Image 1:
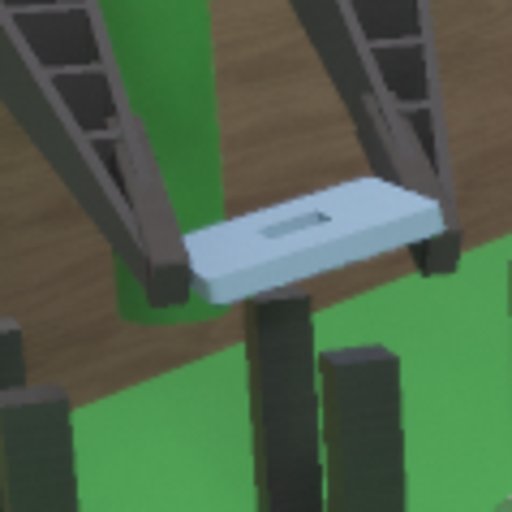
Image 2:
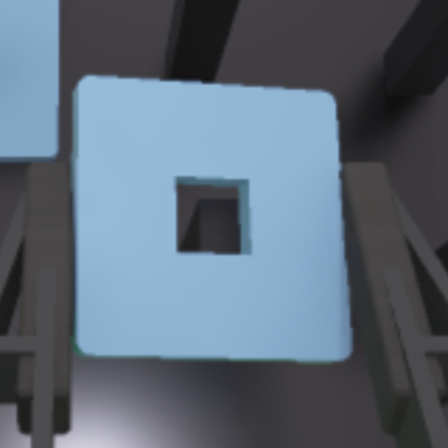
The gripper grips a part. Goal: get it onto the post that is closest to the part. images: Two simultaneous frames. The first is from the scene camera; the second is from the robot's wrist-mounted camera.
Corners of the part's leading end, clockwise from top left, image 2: (72, 84), (323, 101), (339, 362), (70, 357)
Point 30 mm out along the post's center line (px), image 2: (263, 170)
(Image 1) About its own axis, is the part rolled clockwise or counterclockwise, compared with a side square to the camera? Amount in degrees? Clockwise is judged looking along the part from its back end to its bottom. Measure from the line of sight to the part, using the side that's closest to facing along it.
Counterclockwise, 12.2°
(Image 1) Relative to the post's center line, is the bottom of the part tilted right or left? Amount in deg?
Right, 11.5°
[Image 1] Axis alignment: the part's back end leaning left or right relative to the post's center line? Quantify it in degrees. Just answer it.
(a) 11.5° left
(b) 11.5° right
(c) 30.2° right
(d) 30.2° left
a
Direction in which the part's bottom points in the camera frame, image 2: [-0.20, 0.30, 0.93]
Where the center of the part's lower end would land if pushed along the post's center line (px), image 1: (303, 289)
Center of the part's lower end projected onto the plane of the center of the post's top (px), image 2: (199, 231)
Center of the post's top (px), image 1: (276, 293)
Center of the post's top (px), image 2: (231, 228)
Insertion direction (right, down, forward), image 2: [0.00, 0.33, 0.94]
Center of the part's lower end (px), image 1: (300, 251)
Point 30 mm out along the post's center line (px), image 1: (262, 87)
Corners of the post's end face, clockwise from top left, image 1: (241, 291), (296, 285), (311, 295), (255, 302)
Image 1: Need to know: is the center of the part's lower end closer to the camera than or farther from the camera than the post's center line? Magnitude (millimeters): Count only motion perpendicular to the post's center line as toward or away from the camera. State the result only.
Farther, 1.4 mm
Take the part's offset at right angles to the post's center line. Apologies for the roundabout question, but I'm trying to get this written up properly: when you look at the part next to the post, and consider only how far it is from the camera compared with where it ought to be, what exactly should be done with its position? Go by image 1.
Move it closer to the camera
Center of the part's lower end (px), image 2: (204, 221)
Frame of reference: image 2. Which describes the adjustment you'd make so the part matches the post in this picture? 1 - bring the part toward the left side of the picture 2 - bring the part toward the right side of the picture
2
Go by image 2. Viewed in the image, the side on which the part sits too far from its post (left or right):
Left
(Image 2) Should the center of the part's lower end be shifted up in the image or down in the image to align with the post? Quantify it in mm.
Up, 0.4 mm
